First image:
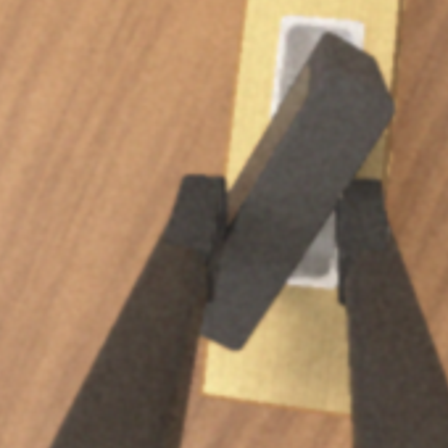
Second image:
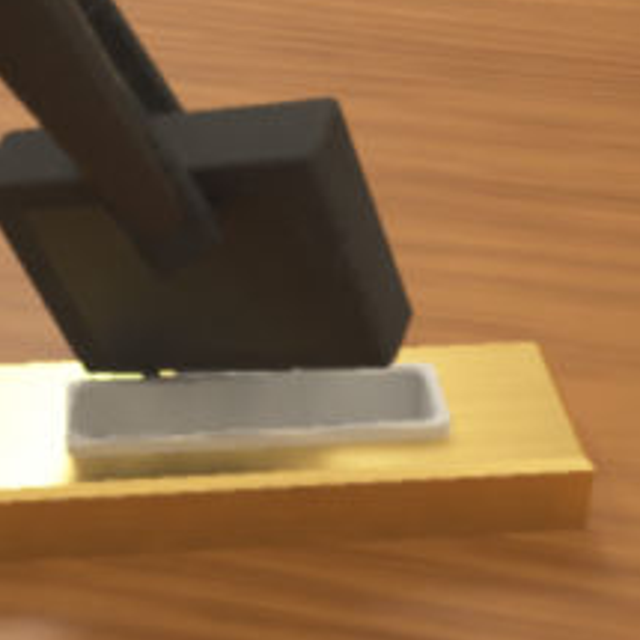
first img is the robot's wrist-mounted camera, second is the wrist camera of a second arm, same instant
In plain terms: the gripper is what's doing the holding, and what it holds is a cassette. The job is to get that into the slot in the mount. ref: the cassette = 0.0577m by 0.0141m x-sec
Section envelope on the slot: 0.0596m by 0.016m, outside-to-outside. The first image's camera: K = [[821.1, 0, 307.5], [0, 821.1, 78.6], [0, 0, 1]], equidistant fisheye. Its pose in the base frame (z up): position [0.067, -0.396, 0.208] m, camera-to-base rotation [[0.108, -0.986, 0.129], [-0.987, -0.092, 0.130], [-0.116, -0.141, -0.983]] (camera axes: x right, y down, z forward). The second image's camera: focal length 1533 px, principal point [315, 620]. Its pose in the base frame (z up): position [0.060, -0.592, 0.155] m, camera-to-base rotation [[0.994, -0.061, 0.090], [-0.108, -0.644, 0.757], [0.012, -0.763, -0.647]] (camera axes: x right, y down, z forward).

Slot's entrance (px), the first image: [308, 150]
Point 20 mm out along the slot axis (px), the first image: [297, 144]
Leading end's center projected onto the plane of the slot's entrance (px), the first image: [292, 154]
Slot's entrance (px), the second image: [255, 400]
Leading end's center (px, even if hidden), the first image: [287, 152]

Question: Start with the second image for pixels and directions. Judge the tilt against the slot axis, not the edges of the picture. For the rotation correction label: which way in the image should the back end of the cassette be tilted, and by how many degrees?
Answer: Right, 19.2°

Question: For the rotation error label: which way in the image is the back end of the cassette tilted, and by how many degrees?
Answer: Left, 19.2°
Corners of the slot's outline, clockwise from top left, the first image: [289, 23], [355, 28], [328, 279], [261, 271]
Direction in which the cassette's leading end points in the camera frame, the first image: [0.00, -0.22, 0.98]

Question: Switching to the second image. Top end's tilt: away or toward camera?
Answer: toward

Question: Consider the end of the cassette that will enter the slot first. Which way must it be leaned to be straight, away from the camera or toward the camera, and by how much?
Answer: Toward the camera, 10.1°
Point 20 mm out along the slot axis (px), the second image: [253, 293]

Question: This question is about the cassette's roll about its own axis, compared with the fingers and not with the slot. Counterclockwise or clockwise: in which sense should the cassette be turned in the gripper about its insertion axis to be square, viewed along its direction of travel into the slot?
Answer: Counterclockwise

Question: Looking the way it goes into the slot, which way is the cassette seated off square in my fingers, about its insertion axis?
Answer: Clockwise
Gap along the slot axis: 9 mm
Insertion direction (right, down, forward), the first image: [0.12, 0.14, 0.98]

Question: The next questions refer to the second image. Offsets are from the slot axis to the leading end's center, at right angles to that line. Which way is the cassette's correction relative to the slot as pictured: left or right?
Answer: Right

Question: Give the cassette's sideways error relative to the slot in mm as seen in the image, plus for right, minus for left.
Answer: -2 mm

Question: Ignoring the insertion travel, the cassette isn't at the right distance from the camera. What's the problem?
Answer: It's too far from the camera.

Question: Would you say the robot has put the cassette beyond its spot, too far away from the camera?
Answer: Yes
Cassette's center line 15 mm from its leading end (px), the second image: [211, 275]
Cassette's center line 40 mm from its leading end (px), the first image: [281, 220]
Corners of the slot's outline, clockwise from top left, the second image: [76, 383], [423, 367], [438, 417], [75, 436]
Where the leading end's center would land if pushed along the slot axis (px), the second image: [244, 389]

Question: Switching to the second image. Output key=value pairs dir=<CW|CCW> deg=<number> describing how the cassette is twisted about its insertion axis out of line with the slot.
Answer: dir=CW deg=25.4

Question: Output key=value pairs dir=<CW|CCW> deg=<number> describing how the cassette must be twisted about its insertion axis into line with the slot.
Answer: dir=CCW deg=25.4
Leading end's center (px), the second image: [243, 344]
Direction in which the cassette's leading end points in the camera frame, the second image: [0.31, 0.60, 0.74]

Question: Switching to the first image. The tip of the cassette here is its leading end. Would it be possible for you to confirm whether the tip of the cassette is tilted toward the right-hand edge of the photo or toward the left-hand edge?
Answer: It is tilted toward the left-hand edge.

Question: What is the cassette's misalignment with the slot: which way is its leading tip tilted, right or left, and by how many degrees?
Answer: Left, 6.1 degrees
